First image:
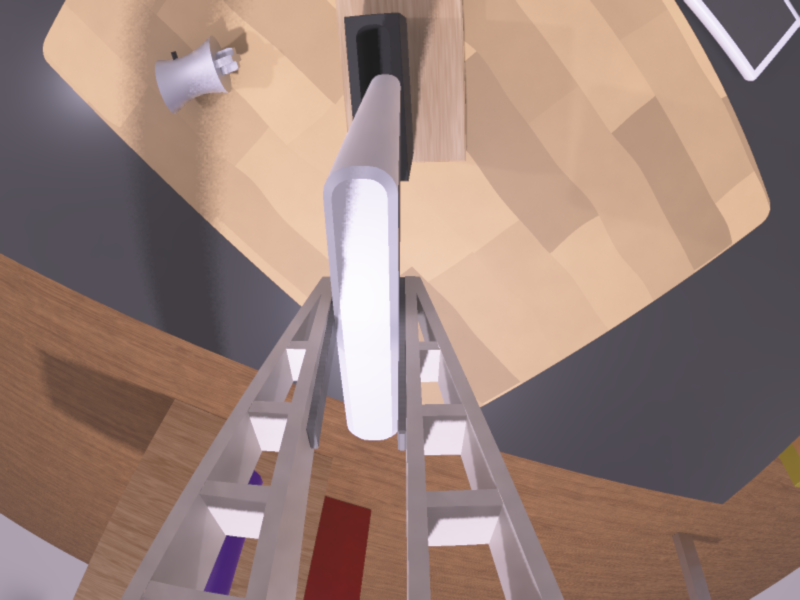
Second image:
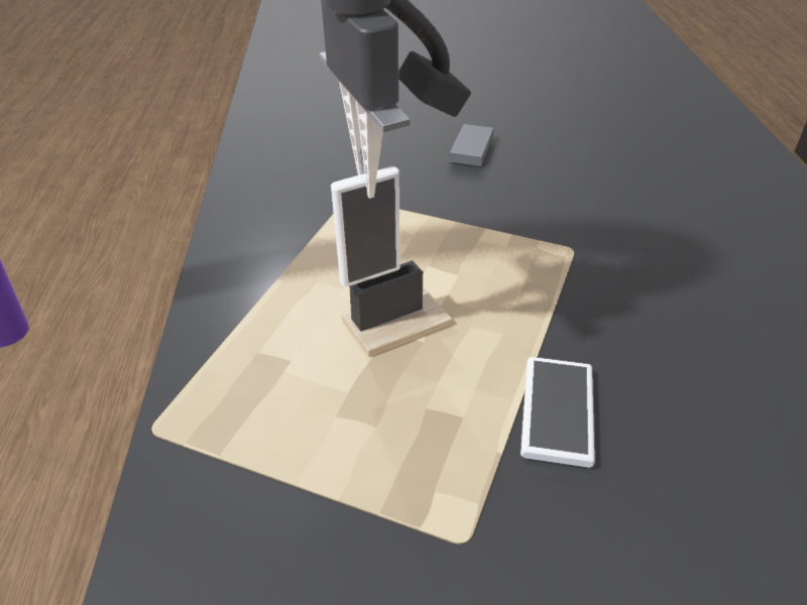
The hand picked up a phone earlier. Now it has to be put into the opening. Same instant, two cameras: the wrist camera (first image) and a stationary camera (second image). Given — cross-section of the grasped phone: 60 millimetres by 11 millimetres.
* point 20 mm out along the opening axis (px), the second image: (386, 259)
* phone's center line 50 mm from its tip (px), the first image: (380, 198)
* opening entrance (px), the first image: (377, 100)
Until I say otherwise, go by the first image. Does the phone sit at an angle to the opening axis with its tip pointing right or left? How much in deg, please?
left, 4°
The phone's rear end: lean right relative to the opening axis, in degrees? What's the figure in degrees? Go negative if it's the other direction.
4
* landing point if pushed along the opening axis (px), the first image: (388, 144)
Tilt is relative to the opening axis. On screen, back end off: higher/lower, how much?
Lower, 2°
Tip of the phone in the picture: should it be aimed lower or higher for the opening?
lower
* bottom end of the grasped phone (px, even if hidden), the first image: (386, 150)
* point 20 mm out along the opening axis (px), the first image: (370, 107)
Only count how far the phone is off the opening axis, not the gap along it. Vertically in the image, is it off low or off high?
Low
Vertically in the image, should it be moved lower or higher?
Higher
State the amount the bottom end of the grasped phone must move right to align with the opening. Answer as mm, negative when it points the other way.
-4
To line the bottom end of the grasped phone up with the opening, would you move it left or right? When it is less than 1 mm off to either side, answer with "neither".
left
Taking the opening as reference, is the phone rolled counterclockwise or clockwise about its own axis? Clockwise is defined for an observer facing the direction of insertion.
clockwise
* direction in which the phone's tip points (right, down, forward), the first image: [0.00, -0.57, 0.82]
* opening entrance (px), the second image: (386, 276)
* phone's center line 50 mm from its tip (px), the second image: (368, 234)
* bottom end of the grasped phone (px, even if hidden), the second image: (370, 275)
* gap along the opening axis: 10 mm
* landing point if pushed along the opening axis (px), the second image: (370, 284)
